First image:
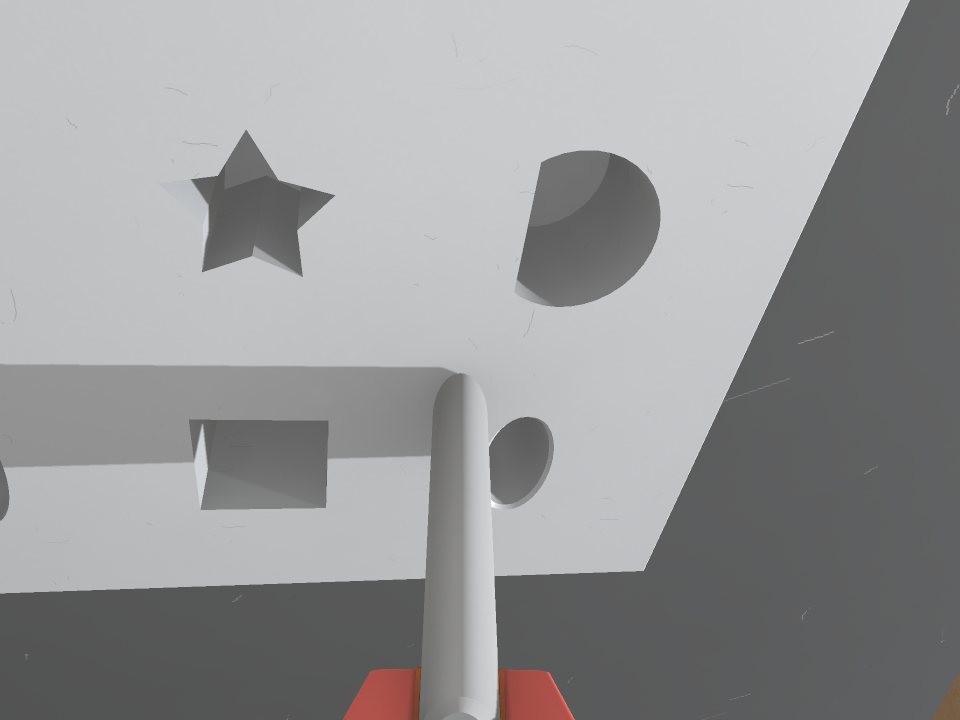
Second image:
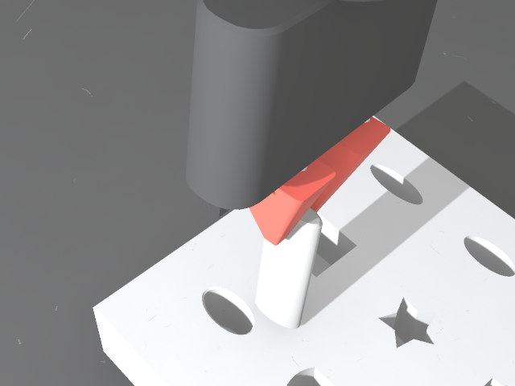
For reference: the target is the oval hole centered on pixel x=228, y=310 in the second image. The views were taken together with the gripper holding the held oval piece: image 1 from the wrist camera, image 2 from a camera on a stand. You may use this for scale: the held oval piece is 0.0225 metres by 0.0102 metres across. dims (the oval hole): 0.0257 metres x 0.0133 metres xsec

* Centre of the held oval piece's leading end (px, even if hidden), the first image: [460, 415]
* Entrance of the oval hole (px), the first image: [515, 465]
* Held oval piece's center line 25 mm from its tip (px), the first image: [459, 520]
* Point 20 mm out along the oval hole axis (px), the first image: [536, 546]
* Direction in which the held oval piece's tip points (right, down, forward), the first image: [-0.01, -0.62, 0.79]
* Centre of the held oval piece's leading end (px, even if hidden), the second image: [276, 312]
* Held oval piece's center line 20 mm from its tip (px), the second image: [282, 281]
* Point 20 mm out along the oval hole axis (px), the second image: [227, 282]
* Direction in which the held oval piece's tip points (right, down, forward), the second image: [-0.10, 0.70, 0.71]
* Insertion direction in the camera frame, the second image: [0.00, 0.64, 0.77]
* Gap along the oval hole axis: 0.7 mm
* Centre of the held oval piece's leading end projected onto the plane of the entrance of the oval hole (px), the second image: [276, 313]
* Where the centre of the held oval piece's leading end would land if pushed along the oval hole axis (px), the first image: [459, 413]
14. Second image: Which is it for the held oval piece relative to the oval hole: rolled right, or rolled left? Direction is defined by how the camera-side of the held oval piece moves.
Right
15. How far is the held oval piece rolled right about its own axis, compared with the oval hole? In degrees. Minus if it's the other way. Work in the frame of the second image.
7
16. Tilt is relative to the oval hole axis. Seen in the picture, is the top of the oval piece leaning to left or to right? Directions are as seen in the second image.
right
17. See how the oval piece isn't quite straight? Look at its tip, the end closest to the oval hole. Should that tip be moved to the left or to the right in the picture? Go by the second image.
Right
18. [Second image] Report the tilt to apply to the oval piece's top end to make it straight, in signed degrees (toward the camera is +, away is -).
+5°
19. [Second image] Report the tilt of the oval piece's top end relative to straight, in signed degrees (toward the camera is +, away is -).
-5°
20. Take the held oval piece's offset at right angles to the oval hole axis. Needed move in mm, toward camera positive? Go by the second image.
-1.6 mm
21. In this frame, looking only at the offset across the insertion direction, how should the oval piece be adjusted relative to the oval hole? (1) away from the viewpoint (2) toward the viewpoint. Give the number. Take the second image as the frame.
1
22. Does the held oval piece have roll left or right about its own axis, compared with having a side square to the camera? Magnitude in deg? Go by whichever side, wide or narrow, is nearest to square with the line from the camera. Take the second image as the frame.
31° left
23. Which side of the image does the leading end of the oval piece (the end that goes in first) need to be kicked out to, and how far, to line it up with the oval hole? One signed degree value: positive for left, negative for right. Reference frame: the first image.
7°
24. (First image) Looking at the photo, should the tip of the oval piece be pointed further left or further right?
It should be pointed further left.
